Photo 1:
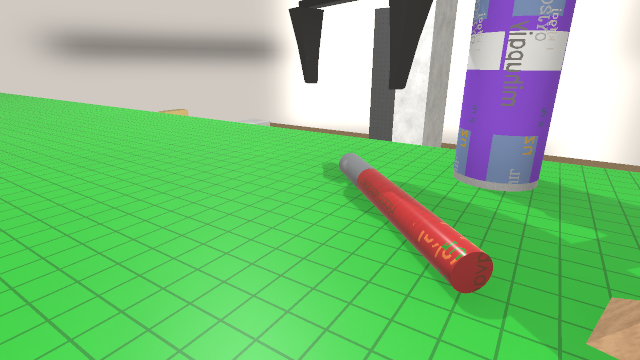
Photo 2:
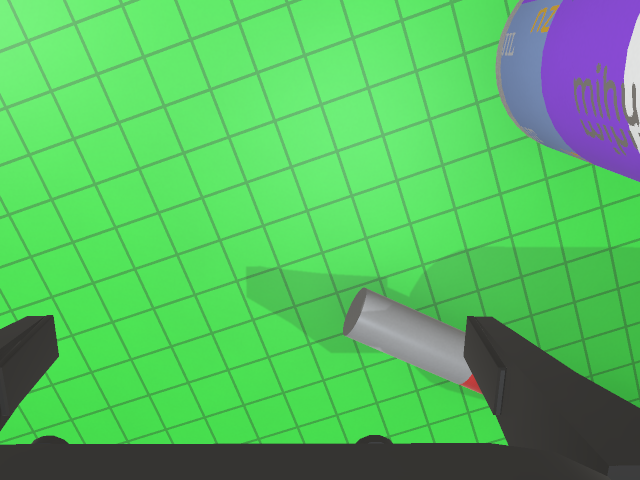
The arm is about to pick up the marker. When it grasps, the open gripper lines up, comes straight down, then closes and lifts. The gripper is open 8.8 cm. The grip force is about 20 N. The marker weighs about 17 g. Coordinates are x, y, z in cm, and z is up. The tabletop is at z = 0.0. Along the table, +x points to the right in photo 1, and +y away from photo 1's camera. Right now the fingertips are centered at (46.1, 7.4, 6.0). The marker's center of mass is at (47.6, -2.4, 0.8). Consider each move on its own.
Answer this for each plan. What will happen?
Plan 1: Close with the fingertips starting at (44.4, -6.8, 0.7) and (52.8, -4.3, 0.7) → It's held firmly, and lifts cleanly.
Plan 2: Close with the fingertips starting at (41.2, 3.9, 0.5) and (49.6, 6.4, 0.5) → The fingers miss it, and close on air.
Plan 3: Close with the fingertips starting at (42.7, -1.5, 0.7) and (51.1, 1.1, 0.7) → It's held firmly, and lifts cleanly.
